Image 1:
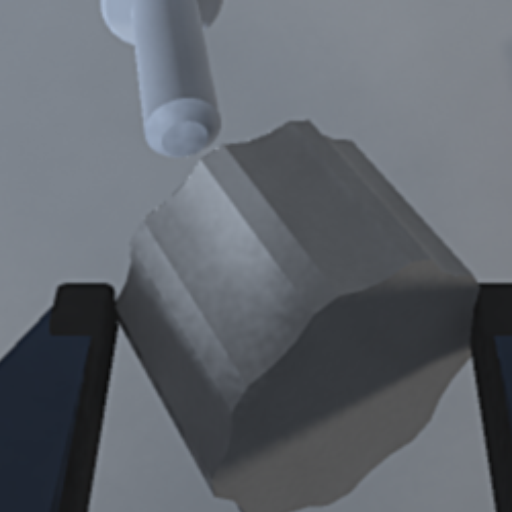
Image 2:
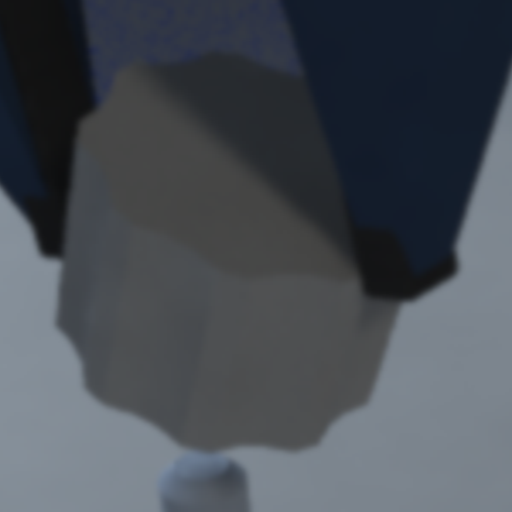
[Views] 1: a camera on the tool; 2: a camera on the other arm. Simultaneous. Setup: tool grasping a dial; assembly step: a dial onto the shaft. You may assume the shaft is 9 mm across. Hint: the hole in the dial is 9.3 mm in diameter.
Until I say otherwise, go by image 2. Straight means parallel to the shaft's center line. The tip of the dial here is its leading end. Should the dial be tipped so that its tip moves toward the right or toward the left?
Its tip should move toward the right.
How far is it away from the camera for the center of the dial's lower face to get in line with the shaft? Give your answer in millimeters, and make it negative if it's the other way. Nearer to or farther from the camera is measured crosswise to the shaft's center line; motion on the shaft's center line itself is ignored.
+3.3
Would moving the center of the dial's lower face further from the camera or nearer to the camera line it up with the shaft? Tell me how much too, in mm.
3.3 mm further
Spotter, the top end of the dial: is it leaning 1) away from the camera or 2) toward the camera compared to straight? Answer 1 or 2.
2
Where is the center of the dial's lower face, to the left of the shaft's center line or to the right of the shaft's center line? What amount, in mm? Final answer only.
3.1 mm right
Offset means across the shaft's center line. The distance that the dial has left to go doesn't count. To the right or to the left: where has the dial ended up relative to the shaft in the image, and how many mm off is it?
To the right, 3.1 mm
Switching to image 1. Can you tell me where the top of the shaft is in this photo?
(185, 139)
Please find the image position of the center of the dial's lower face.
(245, 238)
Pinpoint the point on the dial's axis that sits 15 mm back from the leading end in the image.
(323, 347)
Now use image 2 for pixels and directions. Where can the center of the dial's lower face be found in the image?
(220, 340)
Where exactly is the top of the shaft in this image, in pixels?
(200, 464)
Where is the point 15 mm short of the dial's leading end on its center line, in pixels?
(249, 213)
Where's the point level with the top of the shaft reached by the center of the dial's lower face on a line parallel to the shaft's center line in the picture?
(234, 479)
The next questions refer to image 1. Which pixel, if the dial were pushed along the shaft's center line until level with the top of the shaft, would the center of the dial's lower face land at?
(224, 134)
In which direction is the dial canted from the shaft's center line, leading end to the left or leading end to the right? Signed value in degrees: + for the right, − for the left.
-20
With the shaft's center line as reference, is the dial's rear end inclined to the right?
Yes
